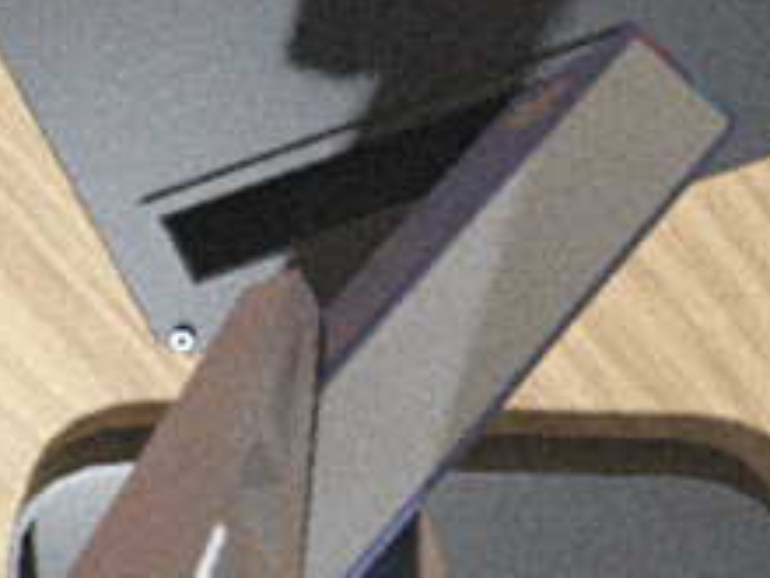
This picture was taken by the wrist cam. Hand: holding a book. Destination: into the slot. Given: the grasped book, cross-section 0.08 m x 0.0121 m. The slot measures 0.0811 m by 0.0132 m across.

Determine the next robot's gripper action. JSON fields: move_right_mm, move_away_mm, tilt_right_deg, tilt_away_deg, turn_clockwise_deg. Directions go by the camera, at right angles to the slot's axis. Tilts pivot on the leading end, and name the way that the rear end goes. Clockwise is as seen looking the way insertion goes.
{"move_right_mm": 4.7, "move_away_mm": -4.4, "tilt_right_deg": 0, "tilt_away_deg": 34, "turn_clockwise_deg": 24}
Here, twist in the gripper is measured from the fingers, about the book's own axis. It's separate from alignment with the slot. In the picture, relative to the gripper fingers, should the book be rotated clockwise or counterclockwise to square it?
It should be rotated clockwise.
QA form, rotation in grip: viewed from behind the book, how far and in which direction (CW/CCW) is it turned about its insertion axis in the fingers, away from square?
20° CCW
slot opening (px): (399, 171)
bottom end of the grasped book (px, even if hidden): (363, 330)
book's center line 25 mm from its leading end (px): (362, 347)
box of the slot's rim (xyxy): [164, 57, 640, 280]
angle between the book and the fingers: 34 degrees
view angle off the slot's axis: 33 degrees
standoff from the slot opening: 34.7 mm
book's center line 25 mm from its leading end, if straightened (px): (356, 457)
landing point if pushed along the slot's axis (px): (370, 193)
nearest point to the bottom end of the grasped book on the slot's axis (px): (396, 306)
